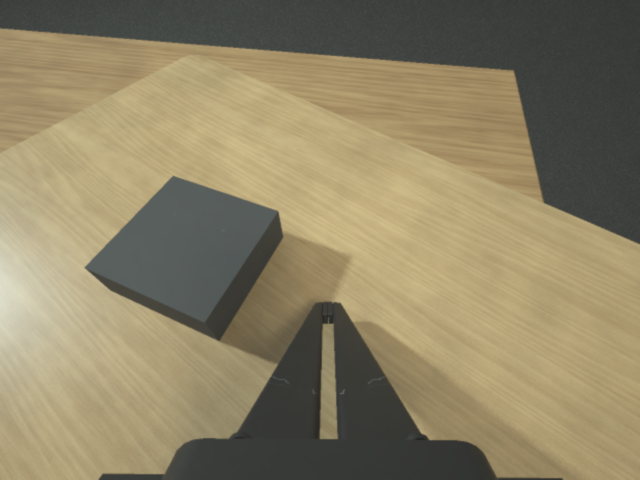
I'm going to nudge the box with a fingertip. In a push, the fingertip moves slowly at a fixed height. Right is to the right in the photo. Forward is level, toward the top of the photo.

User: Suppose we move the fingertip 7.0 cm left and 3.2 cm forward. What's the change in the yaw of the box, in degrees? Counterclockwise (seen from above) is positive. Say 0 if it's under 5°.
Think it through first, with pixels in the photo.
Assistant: The push goes from (327, 306) to (204, 255).
In the photo, it goes mostly left.
The center of mass is at (194, 250). Projected to the push's height, it's at (196, 254).
The push's line passes through the center of mass.
Pushing left, through the center of mass, slides it with almost no turn.
Answer: 0

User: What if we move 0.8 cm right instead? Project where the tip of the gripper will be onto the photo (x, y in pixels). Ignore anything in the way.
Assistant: (344, 305)

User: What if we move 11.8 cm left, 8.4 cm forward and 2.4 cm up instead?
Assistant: (132, 162)
